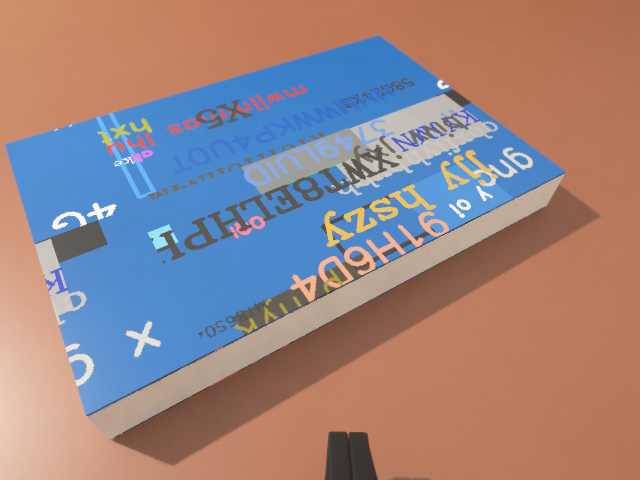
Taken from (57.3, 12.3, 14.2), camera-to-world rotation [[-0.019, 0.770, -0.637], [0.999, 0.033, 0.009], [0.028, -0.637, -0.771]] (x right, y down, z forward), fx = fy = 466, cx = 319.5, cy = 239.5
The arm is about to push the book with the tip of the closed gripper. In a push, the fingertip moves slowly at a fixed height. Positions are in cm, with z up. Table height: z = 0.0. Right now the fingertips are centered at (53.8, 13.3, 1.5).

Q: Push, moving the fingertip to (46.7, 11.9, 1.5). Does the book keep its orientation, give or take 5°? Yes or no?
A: Yes
